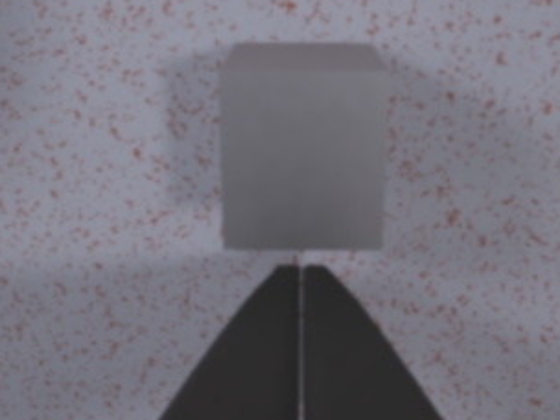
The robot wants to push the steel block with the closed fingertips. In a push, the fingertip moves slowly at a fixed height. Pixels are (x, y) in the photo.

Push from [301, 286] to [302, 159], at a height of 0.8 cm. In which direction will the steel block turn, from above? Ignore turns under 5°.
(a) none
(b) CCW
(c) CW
a
